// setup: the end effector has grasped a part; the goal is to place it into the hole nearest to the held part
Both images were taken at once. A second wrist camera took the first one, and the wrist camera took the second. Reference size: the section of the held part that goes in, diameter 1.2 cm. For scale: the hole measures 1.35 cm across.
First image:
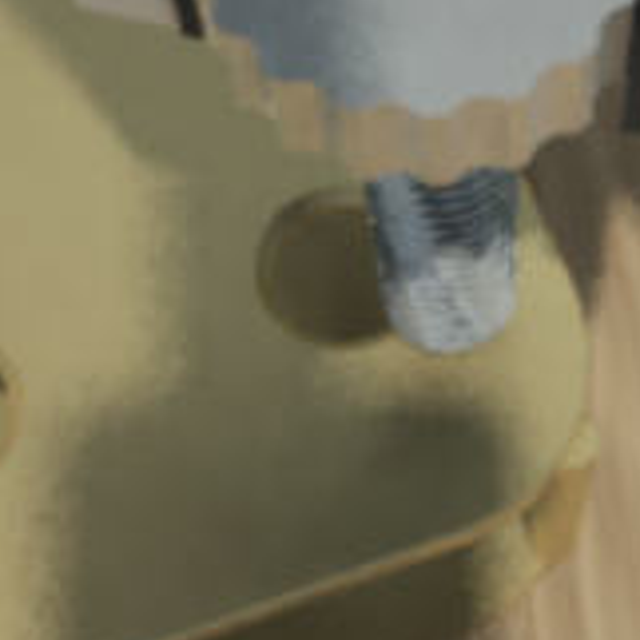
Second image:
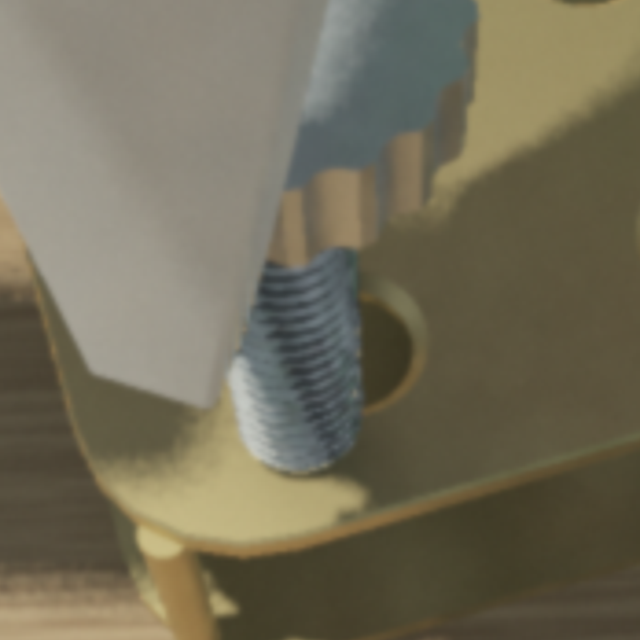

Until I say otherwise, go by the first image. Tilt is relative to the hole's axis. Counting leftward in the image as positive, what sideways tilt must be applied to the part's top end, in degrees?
-2°

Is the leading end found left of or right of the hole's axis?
Right

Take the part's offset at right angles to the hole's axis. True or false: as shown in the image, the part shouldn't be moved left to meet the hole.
False

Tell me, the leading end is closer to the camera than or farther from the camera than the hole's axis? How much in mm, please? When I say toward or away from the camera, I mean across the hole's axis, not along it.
Closer, 3.8 mm

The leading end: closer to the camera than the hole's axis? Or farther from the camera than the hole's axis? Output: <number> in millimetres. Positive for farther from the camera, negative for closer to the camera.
-3.8
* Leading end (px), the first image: (450, 292)
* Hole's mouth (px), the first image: (345, 265)
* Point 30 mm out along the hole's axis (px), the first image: (323, 74)
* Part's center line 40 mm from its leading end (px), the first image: (428, 20)
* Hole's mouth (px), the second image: (343, 342)
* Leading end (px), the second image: (300, 419)
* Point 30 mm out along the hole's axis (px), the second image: (330, 144)
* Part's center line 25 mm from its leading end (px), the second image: (283, 259)
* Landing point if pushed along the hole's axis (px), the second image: (301, 426)
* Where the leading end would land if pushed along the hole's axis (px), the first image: (450, 299)
